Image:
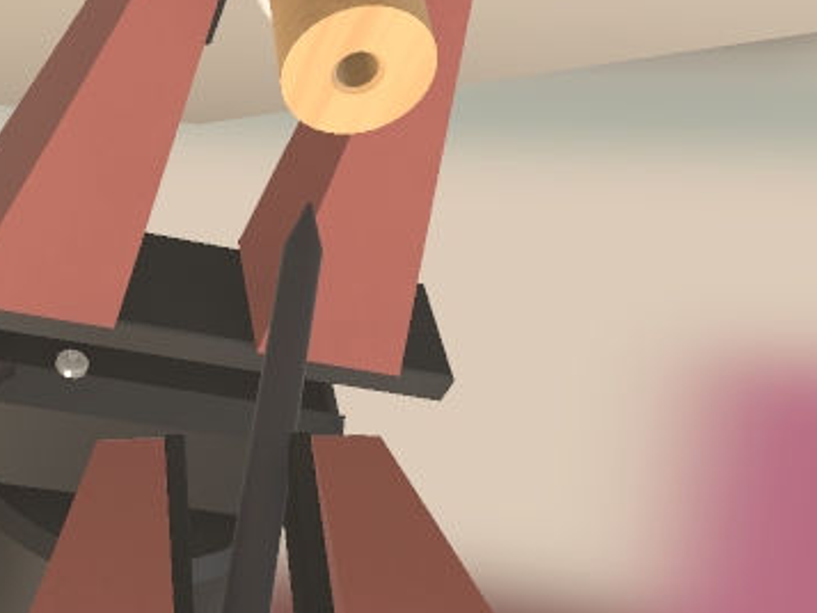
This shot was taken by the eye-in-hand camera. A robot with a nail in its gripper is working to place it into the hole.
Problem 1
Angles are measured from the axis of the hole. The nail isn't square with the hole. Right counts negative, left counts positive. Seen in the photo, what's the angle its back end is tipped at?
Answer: 12.9°

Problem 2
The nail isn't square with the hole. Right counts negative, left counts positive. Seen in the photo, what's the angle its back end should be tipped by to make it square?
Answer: -12.9°

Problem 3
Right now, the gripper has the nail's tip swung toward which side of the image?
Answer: Right

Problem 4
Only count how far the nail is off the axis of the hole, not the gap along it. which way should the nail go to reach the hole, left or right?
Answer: right

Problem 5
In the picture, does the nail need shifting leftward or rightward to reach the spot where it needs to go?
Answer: It needs shifting rightward.

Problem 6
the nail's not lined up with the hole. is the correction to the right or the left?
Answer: to the right

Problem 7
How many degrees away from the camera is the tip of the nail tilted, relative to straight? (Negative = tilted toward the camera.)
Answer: -1.6°

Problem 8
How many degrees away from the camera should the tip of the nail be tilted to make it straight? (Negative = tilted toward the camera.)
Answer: 1.6°
